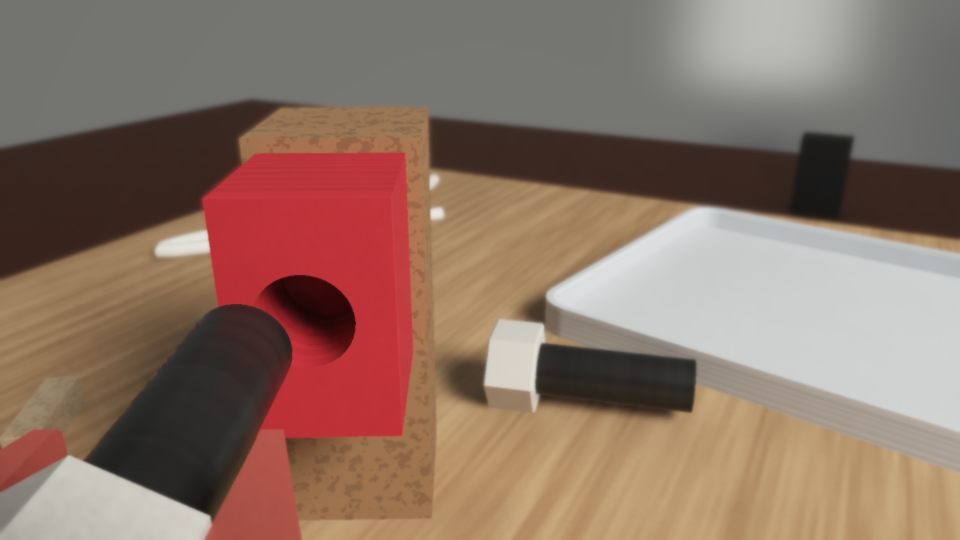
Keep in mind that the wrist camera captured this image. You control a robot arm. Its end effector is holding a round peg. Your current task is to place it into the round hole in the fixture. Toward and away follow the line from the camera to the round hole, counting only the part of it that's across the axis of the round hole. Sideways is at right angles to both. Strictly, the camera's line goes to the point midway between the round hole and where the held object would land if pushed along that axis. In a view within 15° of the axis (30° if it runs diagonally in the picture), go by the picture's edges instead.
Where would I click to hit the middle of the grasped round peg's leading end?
[242, 349]
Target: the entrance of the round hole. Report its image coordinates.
[304, 322]
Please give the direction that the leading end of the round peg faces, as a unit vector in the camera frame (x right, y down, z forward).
[0.00, -0.37, 0.93]
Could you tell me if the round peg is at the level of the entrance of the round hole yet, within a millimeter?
No
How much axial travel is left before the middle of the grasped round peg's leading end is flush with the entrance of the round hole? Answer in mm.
9.5 mm
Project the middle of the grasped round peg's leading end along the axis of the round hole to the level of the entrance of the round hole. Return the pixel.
[258, 321]
